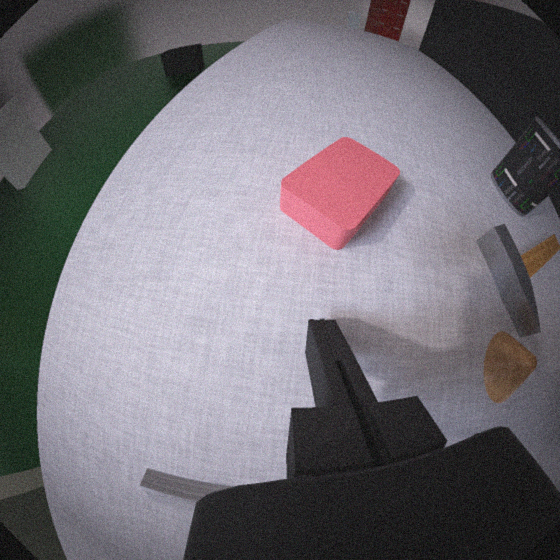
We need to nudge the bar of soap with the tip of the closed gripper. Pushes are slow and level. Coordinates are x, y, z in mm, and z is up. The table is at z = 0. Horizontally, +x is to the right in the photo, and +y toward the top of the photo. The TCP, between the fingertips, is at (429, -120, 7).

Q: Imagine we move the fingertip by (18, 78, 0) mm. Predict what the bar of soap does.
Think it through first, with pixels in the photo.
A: The push goes from (319, 336) to (339, 207).
In the photo, it goes mostly up.
The center of mass is at (343, 185). Projected to the push's height, it's at (342, 189).
The push's line passes through the center of mass.
Pushing up, through the center of mass, slides it with almost no turn.
Answer: It slides along with almost no turn.
